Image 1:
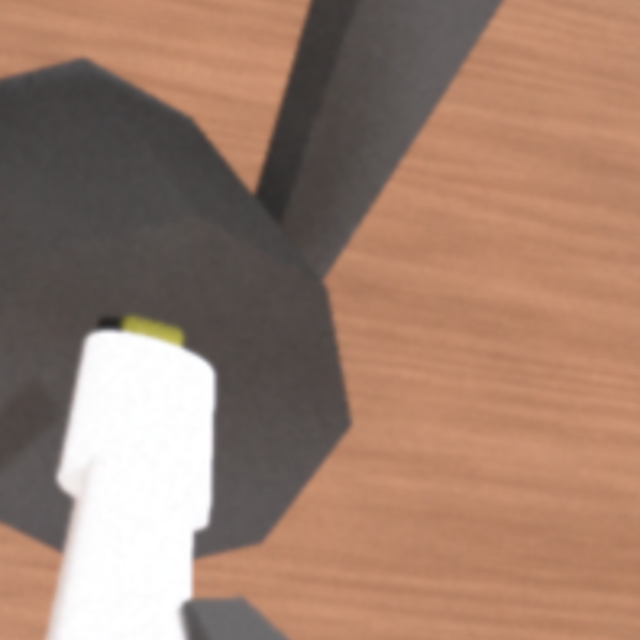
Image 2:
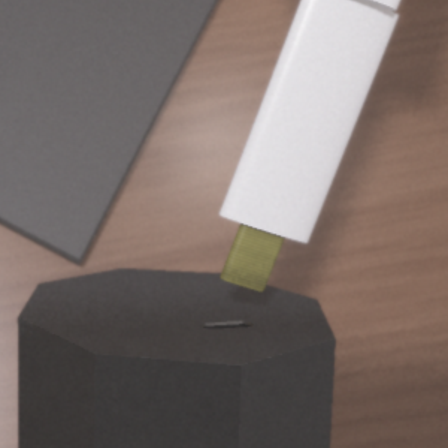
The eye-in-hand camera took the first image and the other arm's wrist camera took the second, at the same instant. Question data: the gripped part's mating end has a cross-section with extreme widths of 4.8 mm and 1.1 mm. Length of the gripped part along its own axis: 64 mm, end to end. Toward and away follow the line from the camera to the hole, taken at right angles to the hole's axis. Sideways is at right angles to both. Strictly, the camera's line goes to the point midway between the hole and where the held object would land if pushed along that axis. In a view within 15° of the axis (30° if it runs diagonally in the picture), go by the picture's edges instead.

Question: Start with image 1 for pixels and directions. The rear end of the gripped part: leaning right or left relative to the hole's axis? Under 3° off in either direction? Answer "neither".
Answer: left
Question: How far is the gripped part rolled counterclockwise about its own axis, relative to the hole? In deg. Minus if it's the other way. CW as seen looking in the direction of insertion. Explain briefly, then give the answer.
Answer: Across its tip, its midline runs from (122, 320) to (181, 336)
Matched to the hole, that would run from (122, 320) to (181, 335)
So it's rolled about 2° clockwise
Answer: -2
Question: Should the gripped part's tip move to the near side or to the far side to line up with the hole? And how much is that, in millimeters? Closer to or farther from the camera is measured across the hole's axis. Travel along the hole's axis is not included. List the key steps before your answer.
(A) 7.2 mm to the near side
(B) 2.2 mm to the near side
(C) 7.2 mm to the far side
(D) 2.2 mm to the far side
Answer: Image 1: tip at (151, 328), hole at (128, 329)
Image 2: tip at (241, 284), hole at (227, 324)
Let g be the gap along the axis, d the offset away from image 1's camera, and s the offset to the right in image 1
s ≈ 1.7 mm
In image 1 it looks 0.8 mm out along the axis: 0.53 g + 0.85 d - 0.01 s = 0.8
In image 2 it looks 4.1 mm out along the axis: 0.95 g + 0.14 d - 0.28 s = 4.1
Solving: g = 5.1 mm, d = -2.2 mm
Answer: D
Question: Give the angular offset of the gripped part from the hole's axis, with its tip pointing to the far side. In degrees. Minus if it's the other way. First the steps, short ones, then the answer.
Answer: Tip at (151, 328)
30 mm back along its center line: (131, 503)
If it were straight, that would be at (280, 551)
The difference has a component of 92.8 px to the near side
At about 13.23 px/mm, that's 92.8 / 13.23 = 7.0 mm
Its rear end leans asin(7.0 / 30) = 13° that way, so its tip points to the far side
Answer: 13
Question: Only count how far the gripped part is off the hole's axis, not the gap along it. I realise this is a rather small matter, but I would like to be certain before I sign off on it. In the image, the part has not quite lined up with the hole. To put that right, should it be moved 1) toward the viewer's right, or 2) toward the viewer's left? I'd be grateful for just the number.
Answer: 2
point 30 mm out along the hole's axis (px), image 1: (245, 542)
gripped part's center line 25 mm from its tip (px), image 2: (335, 44)
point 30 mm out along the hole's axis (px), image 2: (237, 32)
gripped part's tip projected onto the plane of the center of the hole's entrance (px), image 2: (239, 333)
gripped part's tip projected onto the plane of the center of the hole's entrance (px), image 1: (134, 298)
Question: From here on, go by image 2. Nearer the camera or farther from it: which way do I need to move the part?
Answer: Farther from it.
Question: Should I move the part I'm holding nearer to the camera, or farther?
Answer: I should move it farther.
